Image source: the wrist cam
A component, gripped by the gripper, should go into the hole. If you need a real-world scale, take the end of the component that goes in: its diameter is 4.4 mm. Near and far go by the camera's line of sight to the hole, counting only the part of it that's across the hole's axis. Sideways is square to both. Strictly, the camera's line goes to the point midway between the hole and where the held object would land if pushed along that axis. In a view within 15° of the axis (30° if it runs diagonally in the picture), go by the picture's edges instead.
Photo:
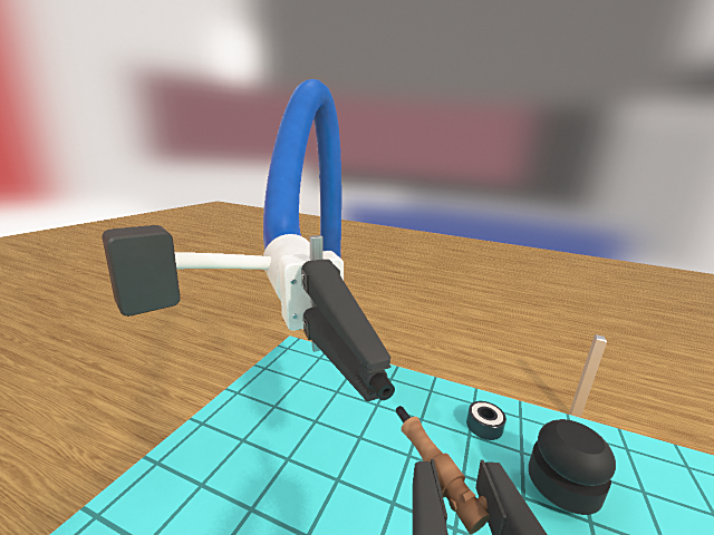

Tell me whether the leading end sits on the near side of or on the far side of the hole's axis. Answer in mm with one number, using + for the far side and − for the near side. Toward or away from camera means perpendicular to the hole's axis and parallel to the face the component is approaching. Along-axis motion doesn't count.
-15
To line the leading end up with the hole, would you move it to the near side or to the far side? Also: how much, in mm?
Far side, 15 mm
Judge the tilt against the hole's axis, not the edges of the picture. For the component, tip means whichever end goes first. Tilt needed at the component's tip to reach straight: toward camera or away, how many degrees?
Away, 7.7°
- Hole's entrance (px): [386, 392]
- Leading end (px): [398, 408]
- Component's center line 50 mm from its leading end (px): [468, 508]
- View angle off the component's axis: 59.8 degrees
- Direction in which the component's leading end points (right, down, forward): [-0.46, -0.45, 0.76]
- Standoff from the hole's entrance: 25 mm
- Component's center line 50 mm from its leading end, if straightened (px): [466, 500]
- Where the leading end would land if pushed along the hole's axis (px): [375, 377]
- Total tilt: 7.8 degrees
